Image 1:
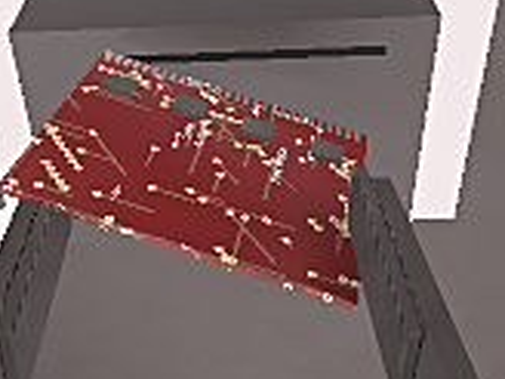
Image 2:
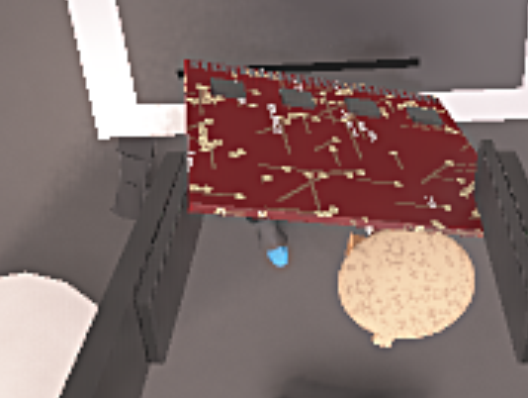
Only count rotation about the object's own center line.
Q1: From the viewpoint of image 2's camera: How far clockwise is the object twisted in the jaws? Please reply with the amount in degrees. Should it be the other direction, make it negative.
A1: +14

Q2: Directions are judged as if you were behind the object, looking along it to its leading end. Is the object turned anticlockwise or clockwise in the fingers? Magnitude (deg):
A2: 14° clockwise

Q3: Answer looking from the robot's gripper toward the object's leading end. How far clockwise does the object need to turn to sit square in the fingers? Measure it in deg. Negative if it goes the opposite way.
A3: -14
